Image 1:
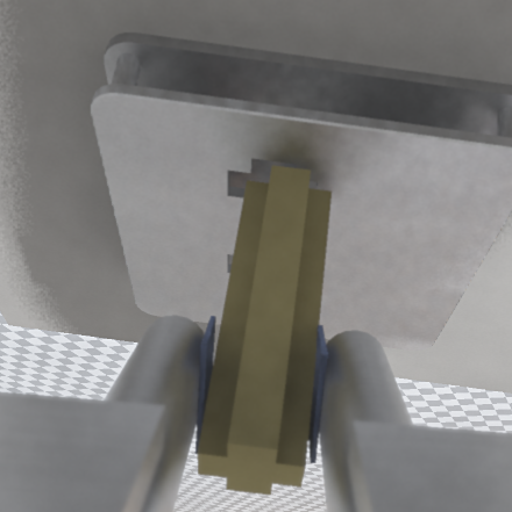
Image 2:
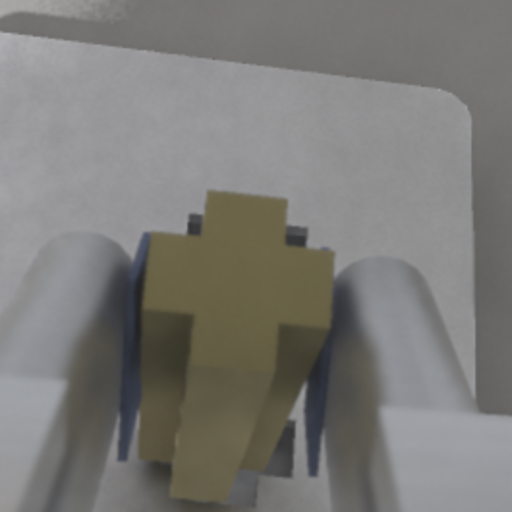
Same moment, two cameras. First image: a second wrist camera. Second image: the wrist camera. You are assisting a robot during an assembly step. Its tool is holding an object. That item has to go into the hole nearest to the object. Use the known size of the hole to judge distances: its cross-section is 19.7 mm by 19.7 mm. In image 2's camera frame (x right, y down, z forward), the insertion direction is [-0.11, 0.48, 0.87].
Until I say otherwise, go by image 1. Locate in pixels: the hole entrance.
[271, 189]
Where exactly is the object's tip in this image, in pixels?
[287, 199]
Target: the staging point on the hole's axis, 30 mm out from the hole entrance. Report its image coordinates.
[253, 308]
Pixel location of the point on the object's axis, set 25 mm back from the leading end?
[275, 288]
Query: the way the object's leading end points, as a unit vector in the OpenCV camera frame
[0.11, -0.83, 0.54]
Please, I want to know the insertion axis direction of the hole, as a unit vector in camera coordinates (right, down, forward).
[0.12, -0.91, 0.39]
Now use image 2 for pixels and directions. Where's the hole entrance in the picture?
[228, 441]
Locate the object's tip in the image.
[203, 437]
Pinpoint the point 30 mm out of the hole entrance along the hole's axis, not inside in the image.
[250, 348]
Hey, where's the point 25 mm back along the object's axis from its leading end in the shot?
[214, 391]
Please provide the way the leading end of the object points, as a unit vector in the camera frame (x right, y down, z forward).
[-0.09, 0.32, 0.94]
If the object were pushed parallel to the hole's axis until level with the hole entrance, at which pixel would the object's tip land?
[202, 445]
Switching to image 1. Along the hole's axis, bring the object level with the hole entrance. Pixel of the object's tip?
[289, 188]
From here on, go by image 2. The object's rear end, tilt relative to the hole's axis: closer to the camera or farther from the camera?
Closer
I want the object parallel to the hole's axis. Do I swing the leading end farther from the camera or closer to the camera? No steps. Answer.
Closer
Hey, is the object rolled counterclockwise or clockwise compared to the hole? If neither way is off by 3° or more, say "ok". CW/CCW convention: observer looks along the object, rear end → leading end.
ok
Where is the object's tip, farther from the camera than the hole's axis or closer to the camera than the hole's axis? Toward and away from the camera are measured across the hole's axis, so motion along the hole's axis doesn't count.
Closer
